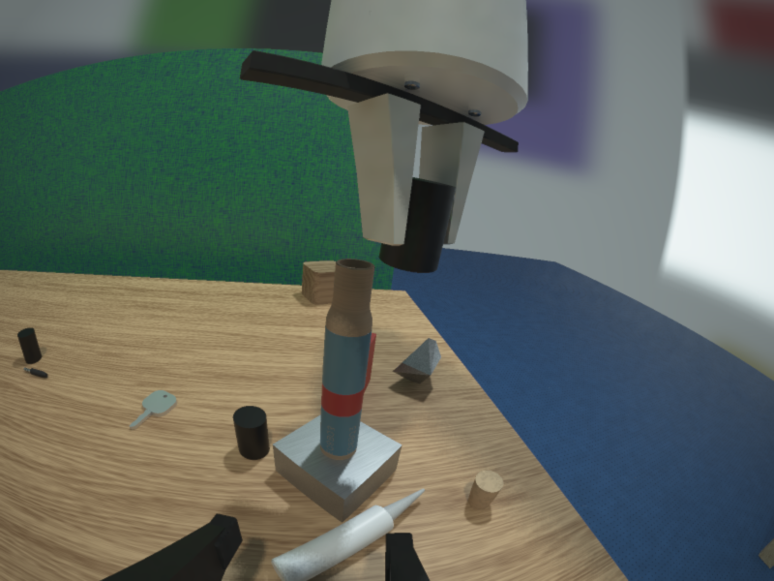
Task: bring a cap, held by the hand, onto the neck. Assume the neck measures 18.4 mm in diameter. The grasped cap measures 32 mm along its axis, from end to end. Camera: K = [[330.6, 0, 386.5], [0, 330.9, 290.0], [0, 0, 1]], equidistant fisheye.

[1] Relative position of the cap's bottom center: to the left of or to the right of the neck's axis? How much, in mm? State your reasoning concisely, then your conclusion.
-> Bottom at [408, 262], neck at [355, 263]
Gap along the axis ≈ 10.1 mm
Pushed straight on, it lands at [404, 287]
Its miss has a component of 51.2 px to the right
Scale that way ≈ 2.33 px/mm
Offset = 51.2 / 2.33 = 22.0 mm
Answer: 22.0 mm right
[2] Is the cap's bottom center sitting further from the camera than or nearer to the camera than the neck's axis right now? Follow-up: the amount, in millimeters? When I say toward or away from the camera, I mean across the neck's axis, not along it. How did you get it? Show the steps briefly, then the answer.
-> Bottom at [408, 262], neck at [355, 263]
Gap along the axis ≈ 10.1 mm
Pushed straight on, it lands at [404, 287]
Its miss has a component of 16.6 px nearer to the camera
Scale that way ≈ 0.65 px/mm
Offset = 16.6 / 0.65 = 25.5 mm
Answer: 25.5 mm nearer
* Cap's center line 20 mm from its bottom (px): [418, 211]
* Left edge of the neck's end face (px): [336, 261]
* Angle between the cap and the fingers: 9°
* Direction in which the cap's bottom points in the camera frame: [-0.18, 0.91, 0.37]
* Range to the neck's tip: 15.5 cm
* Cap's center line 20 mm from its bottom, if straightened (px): [416, 211]
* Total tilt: 4°
